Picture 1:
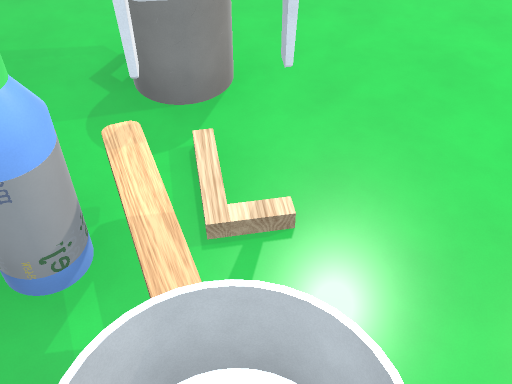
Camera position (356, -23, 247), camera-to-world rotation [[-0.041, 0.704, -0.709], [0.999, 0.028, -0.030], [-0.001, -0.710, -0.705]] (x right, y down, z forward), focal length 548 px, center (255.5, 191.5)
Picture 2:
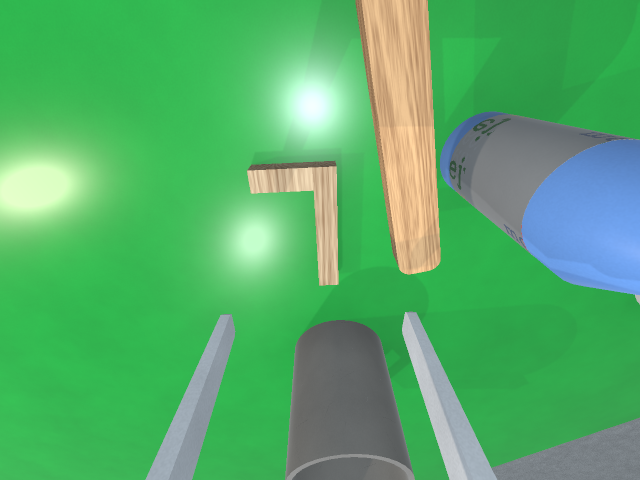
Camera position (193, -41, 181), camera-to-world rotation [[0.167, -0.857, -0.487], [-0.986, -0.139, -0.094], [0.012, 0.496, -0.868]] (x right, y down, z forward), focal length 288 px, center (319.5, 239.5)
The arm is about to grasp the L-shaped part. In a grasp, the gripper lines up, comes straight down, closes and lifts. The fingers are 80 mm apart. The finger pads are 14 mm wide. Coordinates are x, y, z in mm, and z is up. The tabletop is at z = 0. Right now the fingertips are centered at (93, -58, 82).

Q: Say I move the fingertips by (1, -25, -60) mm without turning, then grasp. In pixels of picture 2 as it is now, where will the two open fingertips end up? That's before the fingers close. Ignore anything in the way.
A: (295, 258) and (417, 256)

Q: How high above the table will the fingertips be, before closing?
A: 22 mm

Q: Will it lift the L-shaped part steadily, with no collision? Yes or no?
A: No
